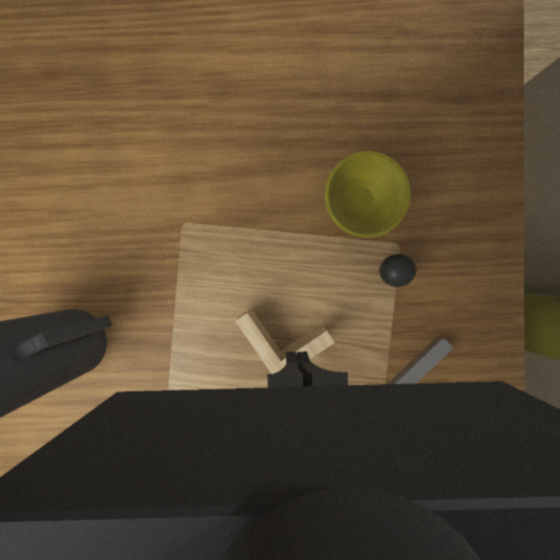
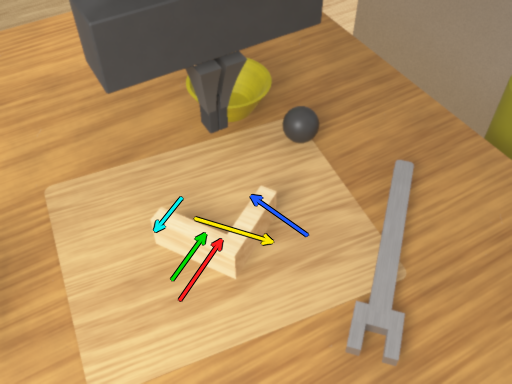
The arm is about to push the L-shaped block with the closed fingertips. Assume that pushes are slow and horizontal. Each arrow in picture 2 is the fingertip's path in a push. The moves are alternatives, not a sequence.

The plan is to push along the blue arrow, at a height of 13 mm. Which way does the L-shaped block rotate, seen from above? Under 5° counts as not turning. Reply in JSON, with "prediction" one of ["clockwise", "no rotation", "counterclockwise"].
{"prediction": "counterclockwise"}

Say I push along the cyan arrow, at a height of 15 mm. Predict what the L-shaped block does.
It slides, and turns counterclockwise by about 20° (seen from above).
